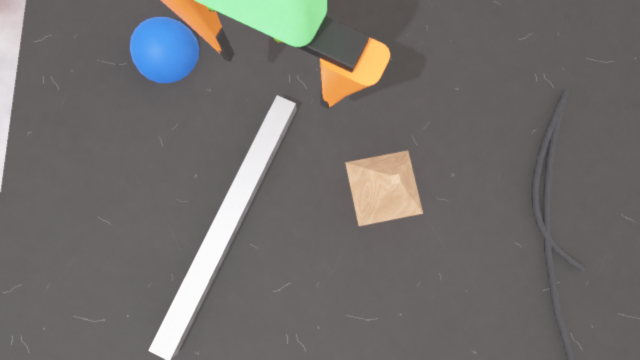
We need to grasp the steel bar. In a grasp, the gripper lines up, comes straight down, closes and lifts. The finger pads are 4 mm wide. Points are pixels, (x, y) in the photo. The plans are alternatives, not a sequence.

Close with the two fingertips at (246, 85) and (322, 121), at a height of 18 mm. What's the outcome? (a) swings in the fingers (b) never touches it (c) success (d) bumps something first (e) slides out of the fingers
b

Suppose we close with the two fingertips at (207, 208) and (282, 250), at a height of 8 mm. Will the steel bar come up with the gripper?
Yes.

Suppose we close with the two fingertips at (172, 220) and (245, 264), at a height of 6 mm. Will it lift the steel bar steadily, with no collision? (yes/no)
yes

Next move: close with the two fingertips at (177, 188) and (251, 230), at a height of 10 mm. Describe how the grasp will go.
It's held firmly, and lifts cleanly.

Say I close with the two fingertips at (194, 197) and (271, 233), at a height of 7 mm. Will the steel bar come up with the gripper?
Yes
